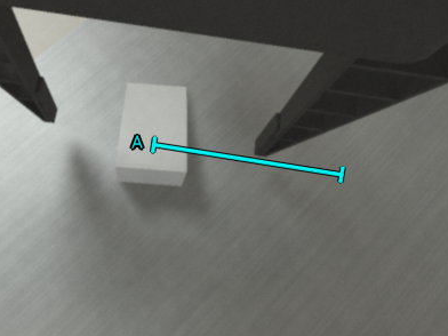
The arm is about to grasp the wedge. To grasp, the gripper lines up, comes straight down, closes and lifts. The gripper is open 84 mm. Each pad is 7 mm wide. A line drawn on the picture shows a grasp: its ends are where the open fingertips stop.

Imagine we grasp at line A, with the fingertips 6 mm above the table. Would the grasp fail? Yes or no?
Yes
